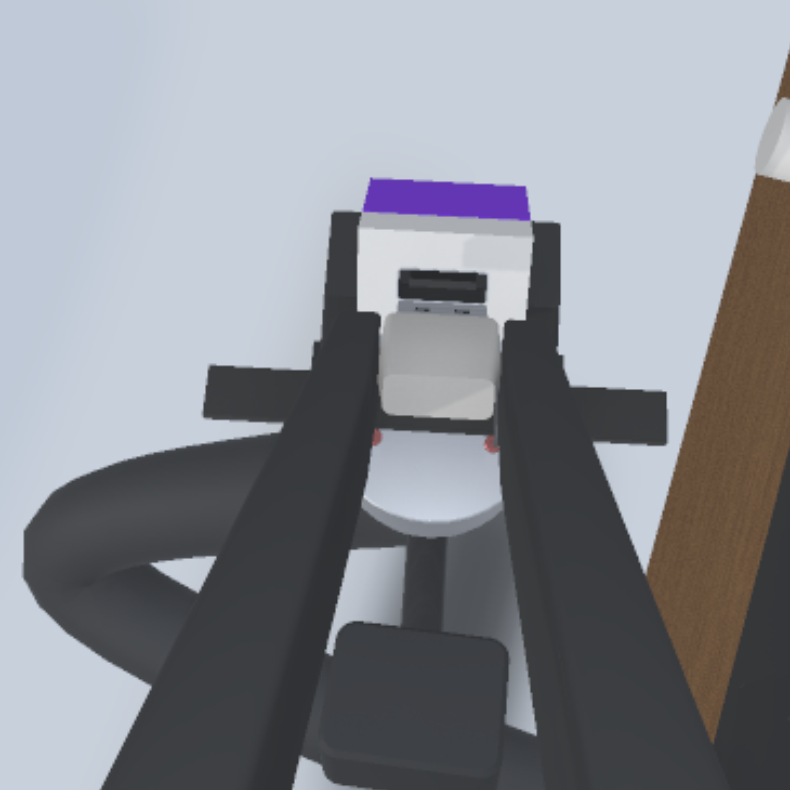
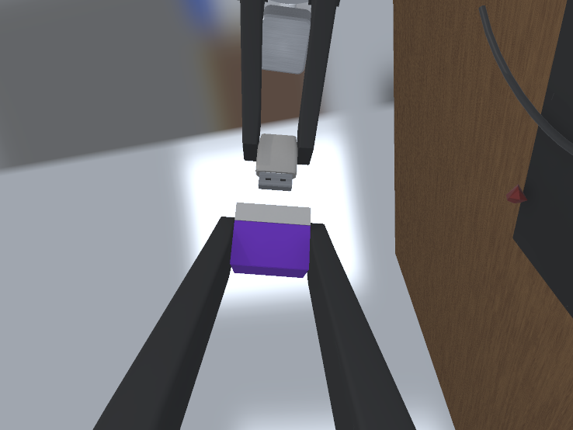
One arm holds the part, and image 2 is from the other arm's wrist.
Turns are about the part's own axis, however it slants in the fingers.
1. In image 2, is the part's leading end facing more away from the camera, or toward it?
Toward
